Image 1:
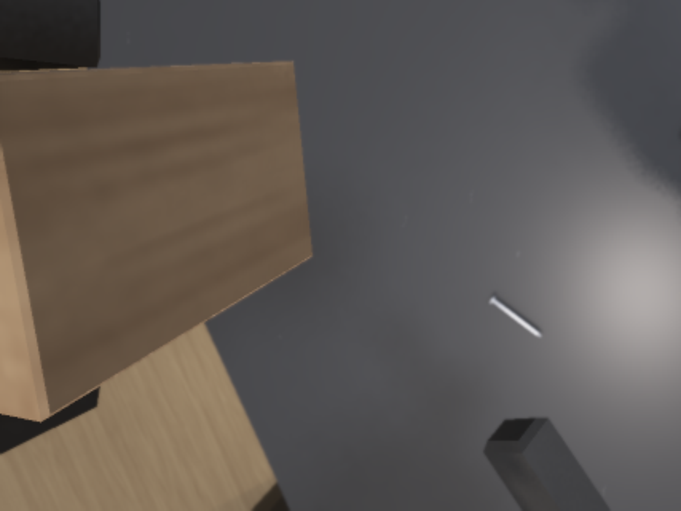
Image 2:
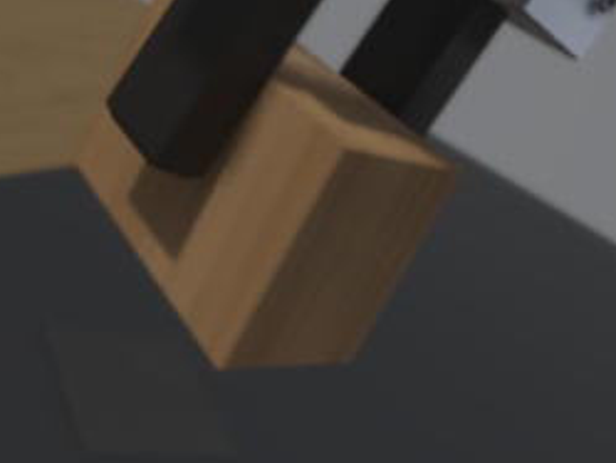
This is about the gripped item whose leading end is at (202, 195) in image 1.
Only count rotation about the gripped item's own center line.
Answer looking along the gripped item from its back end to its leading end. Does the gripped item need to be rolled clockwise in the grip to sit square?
No
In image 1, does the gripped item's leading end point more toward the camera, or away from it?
Toward
